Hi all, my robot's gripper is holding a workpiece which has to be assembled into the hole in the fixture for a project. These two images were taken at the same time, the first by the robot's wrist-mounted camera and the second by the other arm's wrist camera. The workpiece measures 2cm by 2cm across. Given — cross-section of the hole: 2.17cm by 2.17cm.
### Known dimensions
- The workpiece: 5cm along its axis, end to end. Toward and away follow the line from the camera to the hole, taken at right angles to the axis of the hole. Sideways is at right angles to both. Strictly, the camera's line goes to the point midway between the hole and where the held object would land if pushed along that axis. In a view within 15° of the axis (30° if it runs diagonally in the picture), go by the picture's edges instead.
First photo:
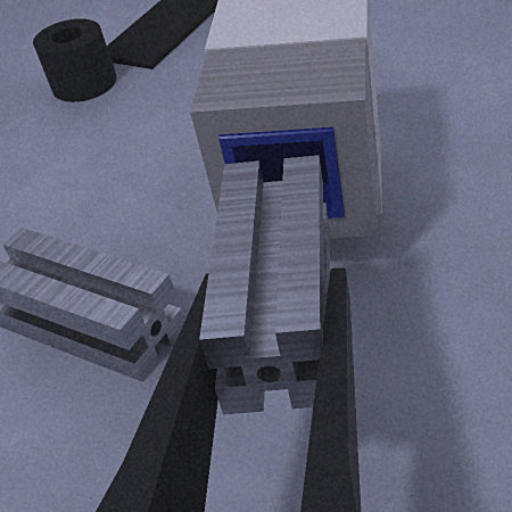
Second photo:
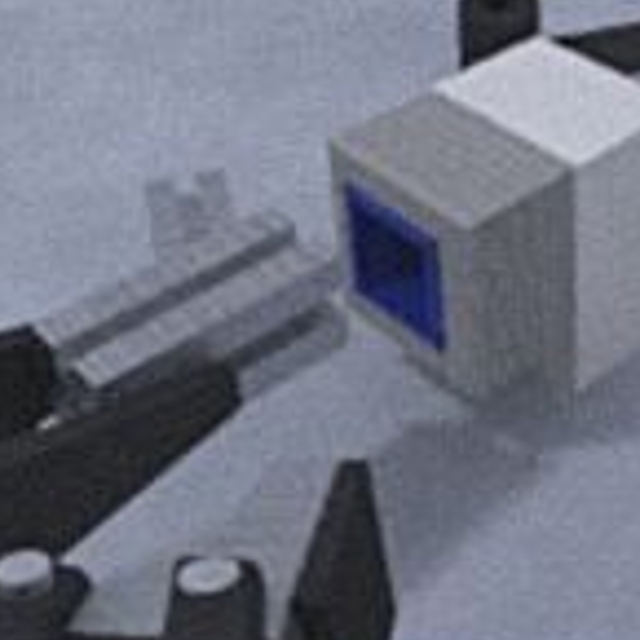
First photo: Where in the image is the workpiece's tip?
[278, 197]

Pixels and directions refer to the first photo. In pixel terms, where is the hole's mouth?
[283, 179]

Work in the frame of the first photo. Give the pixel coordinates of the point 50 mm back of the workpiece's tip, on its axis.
[269, 373]

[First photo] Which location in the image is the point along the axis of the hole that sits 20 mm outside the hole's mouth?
[277, 234]

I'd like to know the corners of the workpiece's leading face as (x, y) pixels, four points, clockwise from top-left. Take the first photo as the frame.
[224, 164], [318, 155], [329, 228], [241, 237]

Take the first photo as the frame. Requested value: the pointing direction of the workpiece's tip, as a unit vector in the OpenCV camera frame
[-0.03, -0.67, 0.74]

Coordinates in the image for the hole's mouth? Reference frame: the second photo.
[390, 269]

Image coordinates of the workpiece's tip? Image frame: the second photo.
[309, 274]

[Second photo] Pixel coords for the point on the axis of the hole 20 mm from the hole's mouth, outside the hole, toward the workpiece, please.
[308, 315]

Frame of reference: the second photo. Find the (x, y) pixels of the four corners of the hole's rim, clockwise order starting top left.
[351, 199], [424, 248], [431, 338], [360, 287]

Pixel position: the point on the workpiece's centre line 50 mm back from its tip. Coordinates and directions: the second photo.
[74, 402]

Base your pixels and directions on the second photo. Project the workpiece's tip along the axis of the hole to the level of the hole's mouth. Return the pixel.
[393, 229]

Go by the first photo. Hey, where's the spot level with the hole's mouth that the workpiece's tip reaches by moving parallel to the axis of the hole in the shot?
[285, 144]

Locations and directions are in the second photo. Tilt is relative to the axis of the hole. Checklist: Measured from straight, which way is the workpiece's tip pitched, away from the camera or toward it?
The tip is pitched 4° away from the camera.

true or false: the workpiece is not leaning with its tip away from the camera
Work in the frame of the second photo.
false

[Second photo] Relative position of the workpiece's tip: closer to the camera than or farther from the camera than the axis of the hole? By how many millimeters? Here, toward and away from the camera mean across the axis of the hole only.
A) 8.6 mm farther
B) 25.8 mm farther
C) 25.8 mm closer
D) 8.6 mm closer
D

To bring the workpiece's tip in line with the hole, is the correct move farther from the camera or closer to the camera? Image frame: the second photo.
Farther
